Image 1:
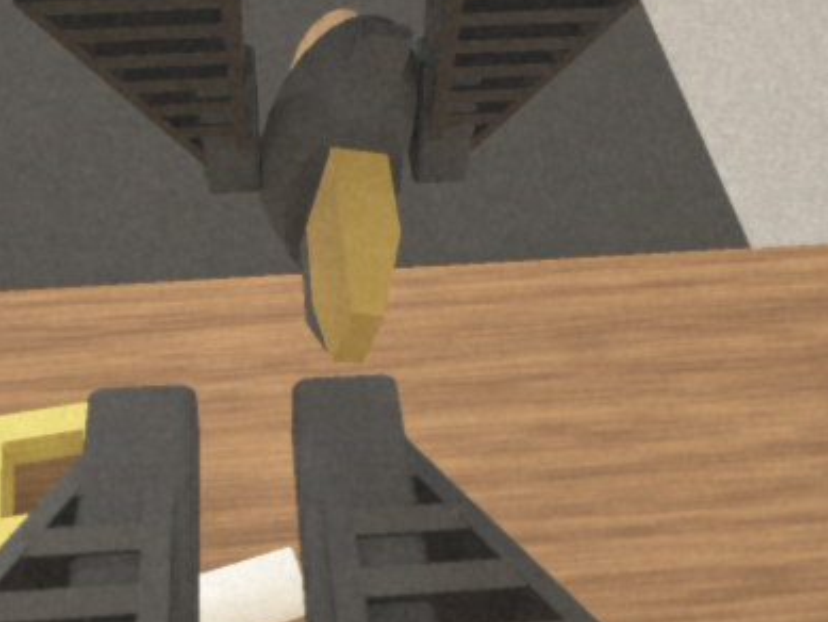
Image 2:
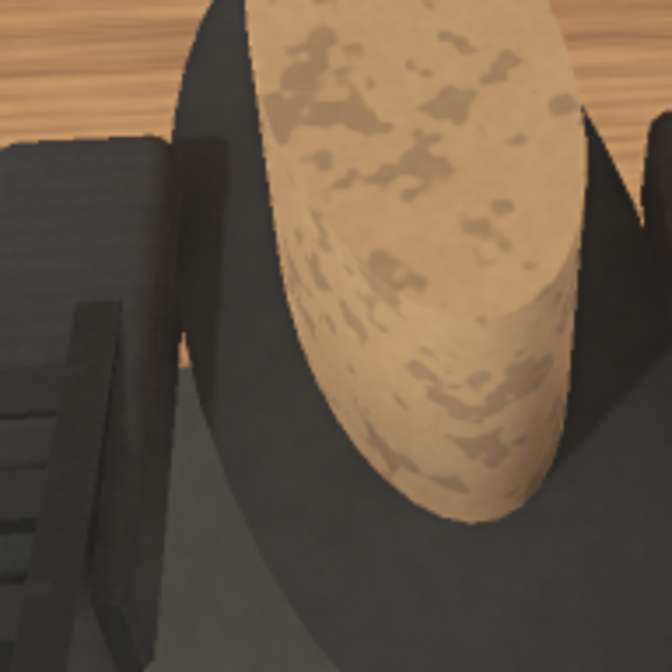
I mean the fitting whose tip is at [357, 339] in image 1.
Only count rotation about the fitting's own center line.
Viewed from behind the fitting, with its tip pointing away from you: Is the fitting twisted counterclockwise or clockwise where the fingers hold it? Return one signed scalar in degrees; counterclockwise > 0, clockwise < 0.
+13
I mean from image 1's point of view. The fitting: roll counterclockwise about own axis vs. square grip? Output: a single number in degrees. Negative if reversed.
-13
